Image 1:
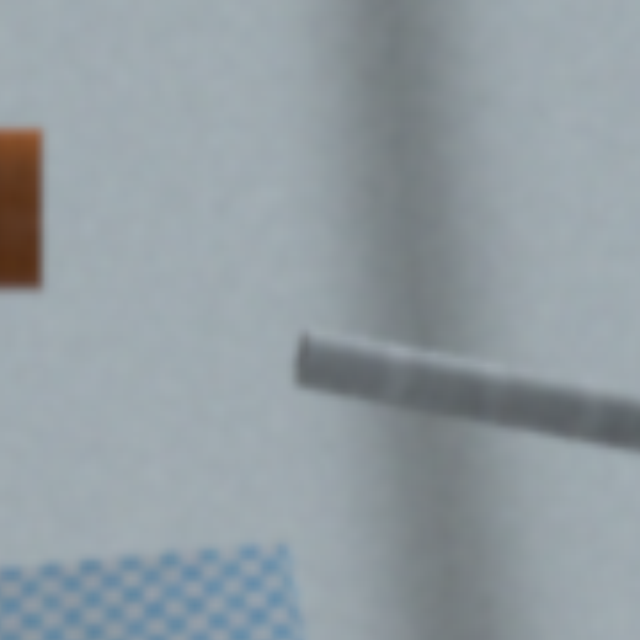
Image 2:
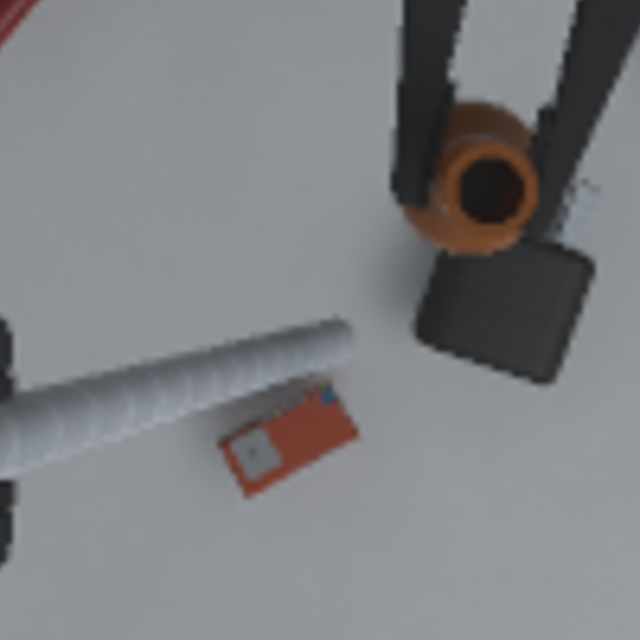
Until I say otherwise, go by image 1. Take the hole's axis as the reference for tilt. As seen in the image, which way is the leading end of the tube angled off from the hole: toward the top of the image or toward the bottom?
top
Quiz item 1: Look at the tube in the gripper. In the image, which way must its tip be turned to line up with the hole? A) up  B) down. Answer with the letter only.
B
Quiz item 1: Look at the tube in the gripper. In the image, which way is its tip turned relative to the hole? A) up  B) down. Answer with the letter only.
A
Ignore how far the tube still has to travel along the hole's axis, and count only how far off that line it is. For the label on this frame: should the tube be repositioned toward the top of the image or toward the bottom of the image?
Top
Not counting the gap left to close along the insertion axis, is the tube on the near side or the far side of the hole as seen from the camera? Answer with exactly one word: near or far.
far
